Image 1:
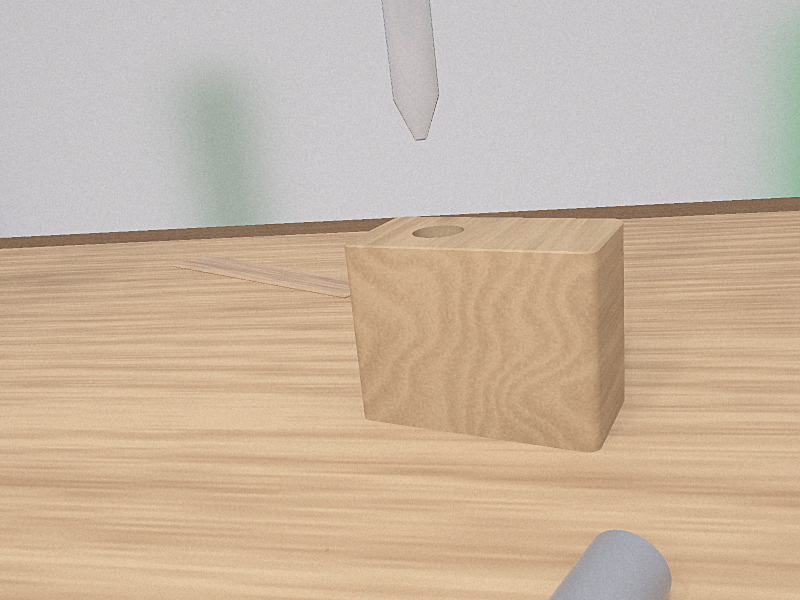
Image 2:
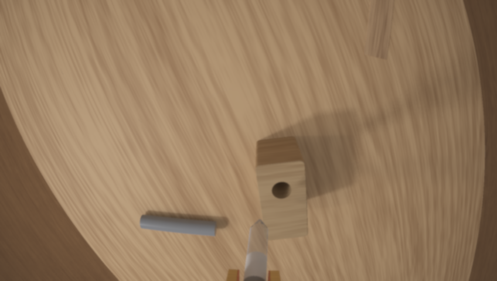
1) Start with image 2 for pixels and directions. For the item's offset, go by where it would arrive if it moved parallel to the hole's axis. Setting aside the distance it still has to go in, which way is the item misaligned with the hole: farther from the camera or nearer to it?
Farther
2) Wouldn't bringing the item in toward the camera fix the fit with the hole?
Yes
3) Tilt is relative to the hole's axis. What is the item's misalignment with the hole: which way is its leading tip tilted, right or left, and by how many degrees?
Right, 2.5 degrees
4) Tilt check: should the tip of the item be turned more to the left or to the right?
left
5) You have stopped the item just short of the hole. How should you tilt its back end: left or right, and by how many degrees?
Right, 2.5°
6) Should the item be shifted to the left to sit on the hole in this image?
No
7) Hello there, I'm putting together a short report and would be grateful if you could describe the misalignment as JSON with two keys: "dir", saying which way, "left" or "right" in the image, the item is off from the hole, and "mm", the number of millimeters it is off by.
{"dir": "left", "mm": 17.2}
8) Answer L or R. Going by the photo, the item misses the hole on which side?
L
